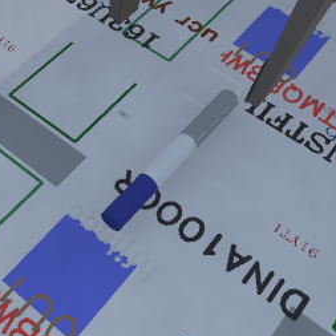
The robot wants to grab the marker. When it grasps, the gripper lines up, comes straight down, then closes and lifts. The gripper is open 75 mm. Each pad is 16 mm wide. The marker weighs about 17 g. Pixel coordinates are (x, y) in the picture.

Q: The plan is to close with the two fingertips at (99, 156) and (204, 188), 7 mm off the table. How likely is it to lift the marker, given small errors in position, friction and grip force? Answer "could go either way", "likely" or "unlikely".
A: likely
